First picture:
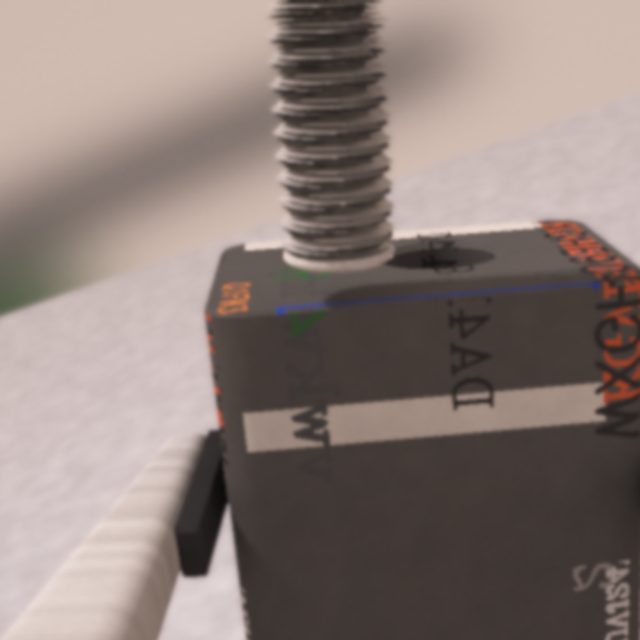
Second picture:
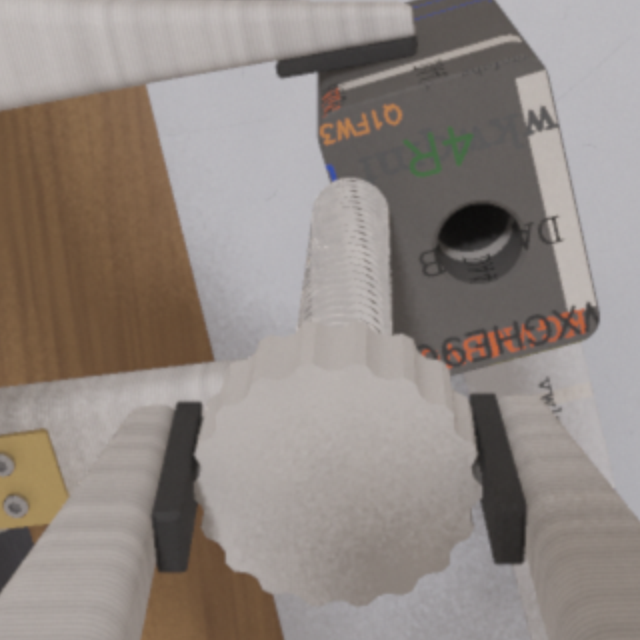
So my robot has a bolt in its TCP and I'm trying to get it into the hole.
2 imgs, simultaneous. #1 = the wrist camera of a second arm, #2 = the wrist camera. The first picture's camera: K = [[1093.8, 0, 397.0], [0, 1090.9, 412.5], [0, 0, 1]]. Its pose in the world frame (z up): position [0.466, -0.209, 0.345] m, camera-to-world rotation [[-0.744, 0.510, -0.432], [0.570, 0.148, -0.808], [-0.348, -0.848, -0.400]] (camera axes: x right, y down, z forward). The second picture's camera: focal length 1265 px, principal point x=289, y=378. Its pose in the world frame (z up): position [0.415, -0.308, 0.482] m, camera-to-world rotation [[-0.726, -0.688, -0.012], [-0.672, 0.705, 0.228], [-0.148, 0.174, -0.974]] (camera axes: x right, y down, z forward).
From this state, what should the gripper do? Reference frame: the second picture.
Swing the bolt's rear end 3° right, pivoting on its leading end. Move the bolt 15.5 mm right and 9.6 mm away from the camera. Then guide it straight in.
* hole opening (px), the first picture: x=439, y=254
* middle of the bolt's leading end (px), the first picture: x=339, y=257
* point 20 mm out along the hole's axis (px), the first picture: x=429, y=47
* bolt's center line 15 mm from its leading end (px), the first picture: x=329, y=79
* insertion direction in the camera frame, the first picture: [0.06, 0.93, 0.36]
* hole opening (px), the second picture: x=480, y=245
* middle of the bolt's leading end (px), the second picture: x=350, y=213
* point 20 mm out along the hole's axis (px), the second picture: x=499, y=304
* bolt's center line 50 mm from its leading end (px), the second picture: x=340, y=405
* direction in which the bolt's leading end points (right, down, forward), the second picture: [0.06, -0.47, 0.88]
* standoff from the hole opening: 3.8 mm
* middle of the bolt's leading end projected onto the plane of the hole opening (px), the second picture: x=349, y=203
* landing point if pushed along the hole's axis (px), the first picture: x=342, y=300
